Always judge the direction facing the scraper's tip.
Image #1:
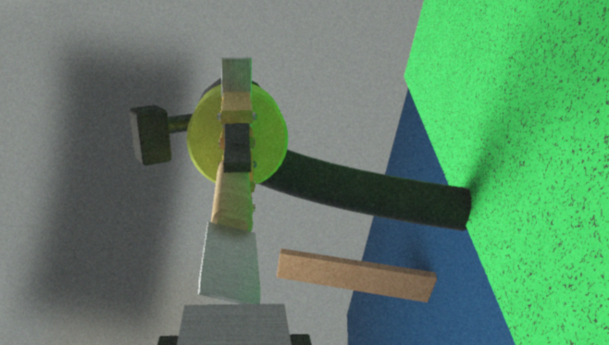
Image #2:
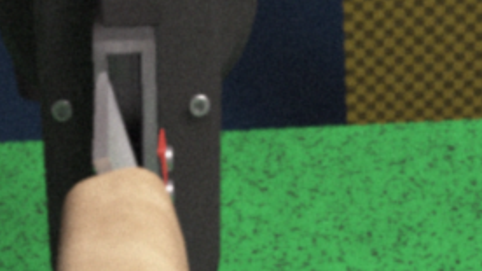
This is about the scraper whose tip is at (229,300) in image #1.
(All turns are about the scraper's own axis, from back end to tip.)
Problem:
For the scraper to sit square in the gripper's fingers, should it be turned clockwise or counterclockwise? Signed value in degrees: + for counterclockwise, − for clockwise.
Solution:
16
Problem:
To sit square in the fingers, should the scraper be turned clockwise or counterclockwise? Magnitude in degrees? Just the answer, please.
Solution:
16° counterclockwise
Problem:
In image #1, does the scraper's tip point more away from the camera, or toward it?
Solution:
Toward
